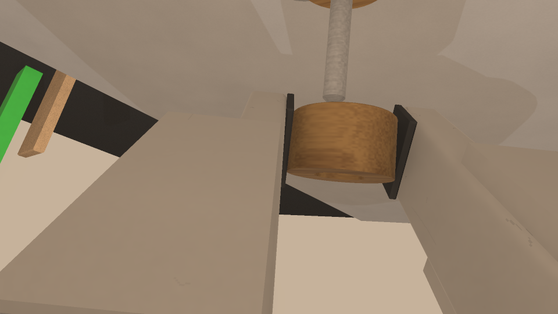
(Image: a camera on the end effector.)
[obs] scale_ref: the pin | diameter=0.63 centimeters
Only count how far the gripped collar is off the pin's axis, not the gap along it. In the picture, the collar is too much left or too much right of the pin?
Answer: Too much right
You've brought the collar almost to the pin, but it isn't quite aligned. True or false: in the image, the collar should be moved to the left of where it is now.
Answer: True
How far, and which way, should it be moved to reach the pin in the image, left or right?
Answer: 3.0 mm left
